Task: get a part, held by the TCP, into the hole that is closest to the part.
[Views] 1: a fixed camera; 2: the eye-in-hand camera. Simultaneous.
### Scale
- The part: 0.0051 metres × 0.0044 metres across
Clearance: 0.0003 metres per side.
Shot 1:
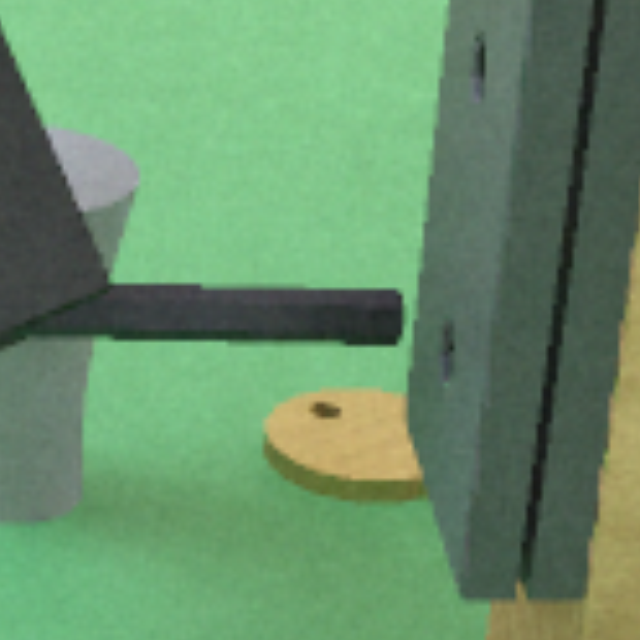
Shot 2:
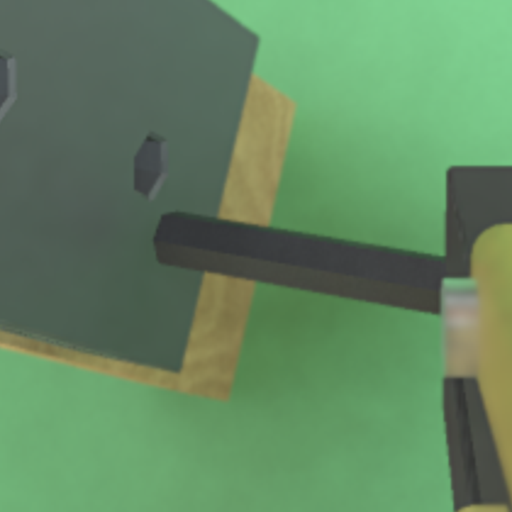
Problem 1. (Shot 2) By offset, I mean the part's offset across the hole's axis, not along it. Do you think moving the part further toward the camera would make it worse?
Yes

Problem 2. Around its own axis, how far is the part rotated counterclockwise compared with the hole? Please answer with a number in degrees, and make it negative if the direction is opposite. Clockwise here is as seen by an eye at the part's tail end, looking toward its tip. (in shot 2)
17.8

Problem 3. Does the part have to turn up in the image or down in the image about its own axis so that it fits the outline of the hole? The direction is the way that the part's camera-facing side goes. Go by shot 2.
up

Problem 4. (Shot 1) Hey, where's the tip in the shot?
(400, 317)

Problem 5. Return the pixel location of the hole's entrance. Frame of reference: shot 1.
(446, 350)

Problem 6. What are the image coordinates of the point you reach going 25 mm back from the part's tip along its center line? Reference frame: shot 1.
(127, 311)

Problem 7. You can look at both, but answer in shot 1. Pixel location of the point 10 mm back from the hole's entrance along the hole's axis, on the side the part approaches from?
(336, 348)

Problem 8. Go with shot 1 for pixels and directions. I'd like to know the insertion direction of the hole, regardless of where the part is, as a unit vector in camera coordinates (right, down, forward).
[0.99, 0.01, 0.14]

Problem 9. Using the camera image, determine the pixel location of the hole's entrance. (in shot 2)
(151, 166)

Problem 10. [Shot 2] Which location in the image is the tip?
(165, 236)

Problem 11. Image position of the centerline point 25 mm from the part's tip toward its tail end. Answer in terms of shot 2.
(425, 282)

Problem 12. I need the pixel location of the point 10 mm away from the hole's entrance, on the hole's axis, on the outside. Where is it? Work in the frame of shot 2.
(248, 181)

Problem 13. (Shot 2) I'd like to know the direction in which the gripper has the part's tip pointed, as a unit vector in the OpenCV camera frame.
[-0.91, -0.10, 0.40]

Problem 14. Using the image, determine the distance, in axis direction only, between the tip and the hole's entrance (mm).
3.3 mm

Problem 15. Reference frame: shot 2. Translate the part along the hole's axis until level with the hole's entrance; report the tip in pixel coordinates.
(133, 231)

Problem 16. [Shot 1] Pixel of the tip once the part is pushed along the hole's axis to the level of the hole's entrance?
(436, 318)
